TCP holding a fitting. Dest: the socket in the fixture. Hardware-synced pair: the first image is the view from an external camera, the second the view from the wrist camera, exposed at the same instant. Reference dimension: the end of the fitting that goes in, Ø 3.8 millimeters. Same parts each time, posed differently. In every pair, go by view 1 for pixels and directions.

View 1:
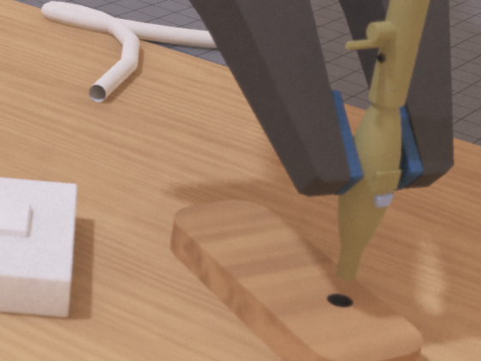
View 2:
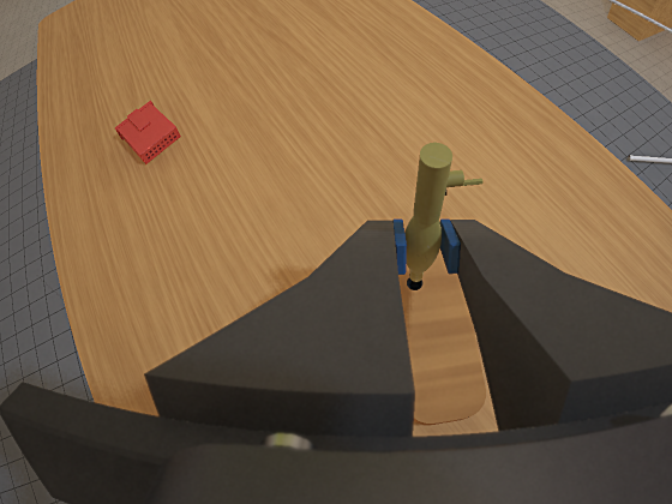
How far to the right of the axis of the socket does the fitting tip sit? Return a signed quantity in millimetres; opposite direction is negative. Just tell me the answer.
0.0

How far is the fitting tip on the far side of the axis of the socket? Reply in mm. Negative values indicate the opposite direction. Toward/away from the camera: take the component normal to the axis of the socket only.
0.0

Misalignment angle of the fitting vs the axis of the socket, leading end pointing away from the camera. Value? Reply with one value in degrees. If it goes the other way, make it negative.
0

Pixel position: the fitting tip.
[345, 275]

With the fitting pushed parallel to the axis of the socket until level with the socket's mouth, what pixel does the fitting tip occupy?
[339, 300]

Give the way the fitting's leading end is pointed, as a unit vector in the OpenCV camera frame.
[-0.08, 0.85, 0.52]

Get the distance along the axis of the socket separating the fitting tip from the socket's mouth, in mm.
5.3 mm

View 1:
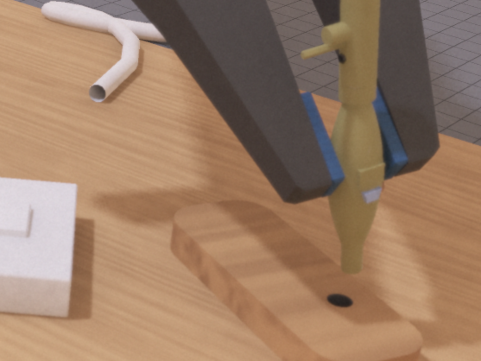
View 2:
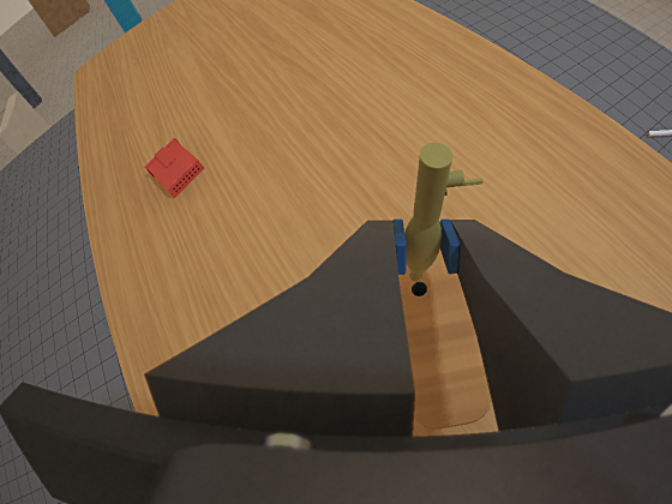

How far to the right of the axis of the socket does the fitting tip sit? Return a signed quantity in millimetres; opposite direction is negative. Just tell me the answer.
+0.7

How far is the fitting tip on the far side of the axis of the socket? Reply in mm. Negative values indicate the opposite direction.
-0.9

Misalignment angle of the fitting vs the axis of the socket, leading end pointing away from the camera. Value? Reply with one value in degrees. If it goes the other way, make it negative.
+7

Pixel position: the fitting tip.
[351, 268]

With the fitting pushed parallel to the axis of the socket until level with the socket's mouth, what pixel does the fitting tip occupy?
[343, 303]

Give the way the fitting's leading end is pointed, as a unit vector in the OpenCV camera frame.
[0.11, 0.81, 0.57]

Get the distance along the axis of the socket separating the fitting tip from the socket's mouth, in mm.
7.4 mm
